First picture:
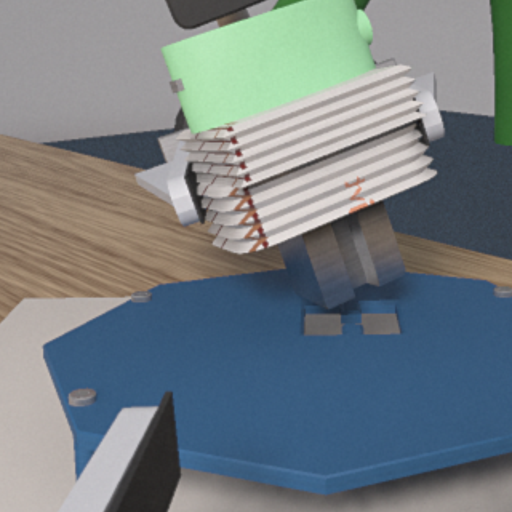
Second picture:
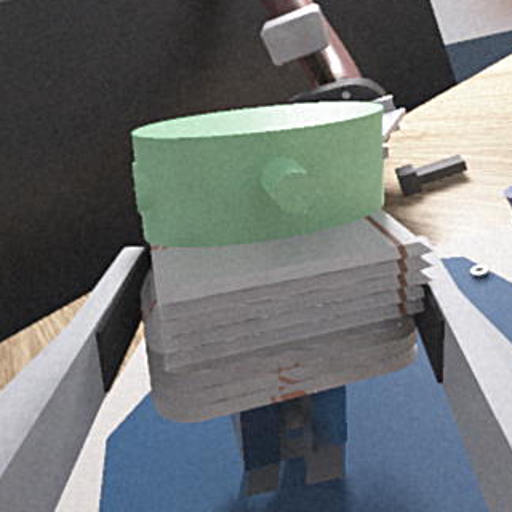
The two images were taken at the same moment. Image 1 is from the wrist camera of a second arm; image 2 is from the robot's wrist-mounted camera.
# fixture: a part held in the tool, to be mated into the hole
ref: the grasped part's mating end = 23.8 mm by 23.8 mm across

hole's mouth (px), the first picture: [351, 316]
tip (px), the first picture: [350, 286]
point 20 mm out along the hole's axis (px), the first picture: [351, 244]
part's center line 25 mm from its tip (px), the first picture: [320, 199]
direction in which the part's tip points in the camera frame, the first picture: [0.31, 0.93, 0.18]
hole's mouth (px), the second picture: [293, 440]
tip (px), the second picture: [282, 420]
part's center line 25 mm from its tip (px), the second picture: [276, 330]
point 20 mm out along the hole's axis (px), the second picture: [264, 372]
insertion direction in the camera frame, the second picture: [0.35, 0.92, 0.17]
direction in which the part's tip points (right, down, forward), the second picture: [0.05, 0.97, 0.24]
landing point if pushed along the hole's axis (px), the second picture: [293, 446]
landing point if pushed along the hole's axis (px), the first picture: [350, 314]
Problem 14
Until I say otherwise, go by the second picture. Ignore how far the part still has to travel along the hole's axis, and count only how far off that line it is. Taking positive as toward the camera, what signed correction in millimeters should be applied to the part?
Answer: -2 mm
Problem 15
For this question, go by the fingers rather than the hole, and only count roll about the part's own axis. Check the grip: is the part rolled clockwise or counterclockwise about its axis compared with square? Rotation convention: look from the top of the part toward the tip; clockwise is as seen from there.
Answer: counterclockwise
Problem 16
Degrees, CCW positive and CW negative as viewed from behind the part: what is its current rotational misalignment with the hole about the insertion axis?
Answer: 22.8°
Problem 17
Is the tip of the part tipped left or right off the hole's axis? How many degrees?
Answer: 16.0 deg left
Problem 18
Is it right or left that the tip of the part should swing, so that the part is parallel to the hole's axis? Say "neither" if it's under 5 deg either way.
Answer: right
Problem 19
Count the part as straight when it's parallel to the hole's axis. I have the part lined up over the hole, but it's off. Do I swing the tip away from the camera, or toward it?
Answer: Toward the camera.
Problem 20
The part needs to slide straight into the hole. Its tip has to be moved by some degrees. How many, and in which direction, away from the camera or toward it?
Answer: 8.6 degrees, toward the camera.
